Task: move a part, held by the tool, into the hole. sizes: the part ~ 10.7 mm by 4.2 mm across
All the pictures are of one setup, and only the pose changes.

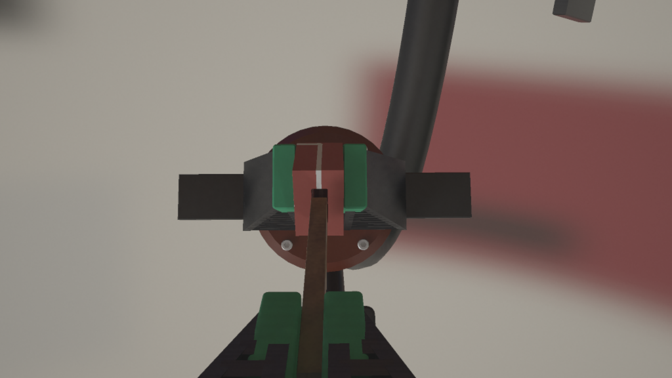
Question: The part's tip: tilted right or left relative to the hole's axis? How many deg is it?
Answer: 0°

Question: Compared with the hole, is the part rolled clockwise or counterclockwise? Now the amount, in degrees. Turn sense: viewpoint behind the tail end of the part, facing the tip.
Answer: 0°

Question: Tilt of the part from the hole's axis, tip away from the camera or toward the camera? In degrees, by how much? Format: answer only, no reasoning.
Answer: 0°
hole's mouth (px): [319, 206]
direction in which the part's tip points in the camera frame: [-0.01, -0.47, 0.88]
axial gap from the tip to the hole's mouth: 4.7 mm

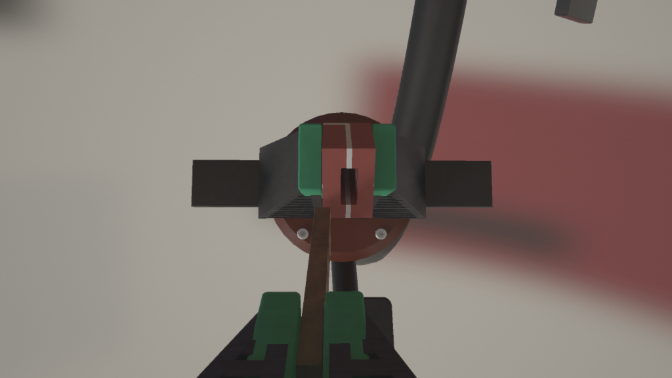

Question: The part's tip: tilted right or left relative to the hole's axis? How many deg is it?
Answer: 1° right

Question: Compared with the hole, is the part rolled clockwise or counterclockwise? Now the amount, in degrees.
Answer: 1° counterclockwise

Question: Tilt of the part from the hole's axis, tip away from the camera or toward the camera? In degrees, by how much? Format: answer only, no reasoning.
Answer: 4° away
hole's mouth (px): [349, 186]
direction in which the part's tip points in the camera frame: [0.01, -0.40, 0.92]
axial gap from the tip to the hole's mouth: 2.7 mm

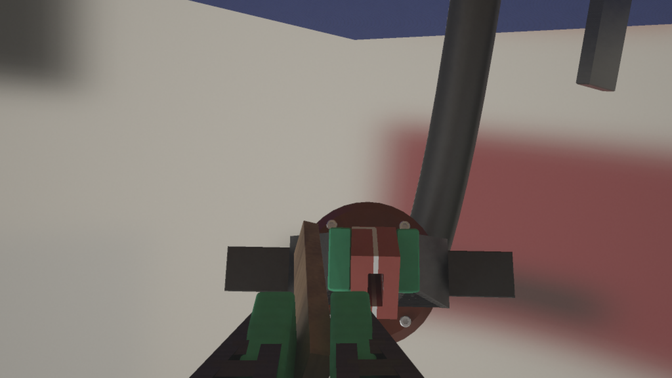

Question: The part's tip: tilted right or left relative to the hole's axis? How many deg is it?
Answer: 7° left

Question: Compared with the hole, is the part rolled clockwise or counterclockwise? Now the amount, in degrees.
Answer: 16° clockwise

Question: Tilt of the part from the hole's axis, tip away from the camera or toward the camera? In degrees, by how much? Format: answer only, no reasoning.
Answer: 4° away
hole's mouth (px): [375, 290]
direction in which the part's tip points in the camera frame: [-0.08, -0.30, 0.95]
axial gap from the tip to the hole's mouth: 0.8 mm

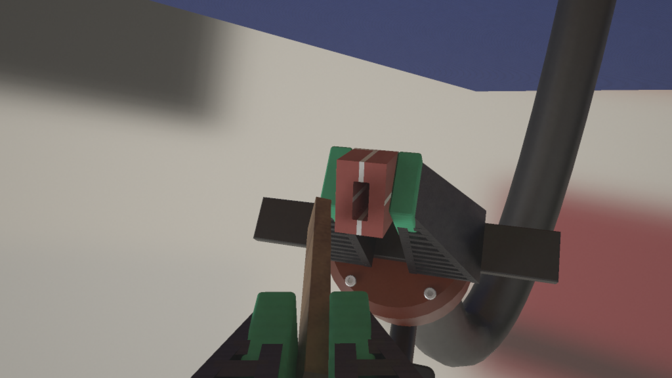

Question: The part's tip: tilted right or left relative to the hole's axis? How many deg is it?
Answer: 17° left

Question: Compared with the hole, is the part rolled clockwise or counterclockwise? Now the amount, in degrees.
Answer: 14° clockwise

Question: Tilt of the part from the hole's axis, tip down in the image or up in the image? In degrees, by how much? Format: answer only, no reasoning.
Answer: 13° up
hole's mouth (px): [360, 201]
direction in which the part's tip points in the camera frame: [-0.01, -0.47, 0.88]
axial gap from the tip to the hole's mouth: 5.9 mm

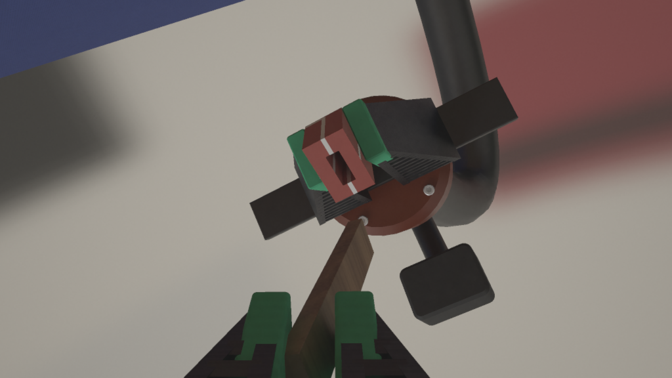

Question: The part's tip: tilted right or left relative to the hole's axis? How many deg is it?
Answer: 13° right

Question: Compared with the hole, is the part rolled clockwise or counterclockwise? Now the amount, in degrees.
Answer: 8° clockwise

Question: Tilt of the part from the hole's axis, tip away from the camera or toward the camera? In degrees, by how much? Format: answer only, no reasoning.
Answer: 10° away
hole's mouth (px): [340, 168]
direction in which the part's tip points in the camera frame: [0.23, -0.32, 0.92]
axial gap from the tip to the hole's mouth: 21.7 mm

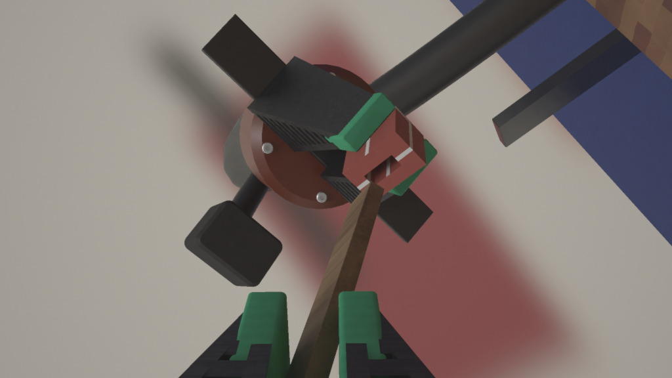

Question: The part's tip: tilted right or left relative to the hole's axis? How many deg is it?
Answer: 8° right

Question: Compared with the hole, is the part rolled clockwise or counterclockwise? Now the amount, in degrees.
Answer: 14° counterclockwise

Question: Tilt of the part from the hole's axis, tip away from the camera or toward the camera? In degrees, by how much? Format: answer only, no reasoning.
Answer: 5° toward
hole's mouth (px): [382, 170]
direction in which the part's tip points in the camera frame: [0.25, -0.58, 0.77]
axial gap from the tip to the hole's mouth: 19.5 mm
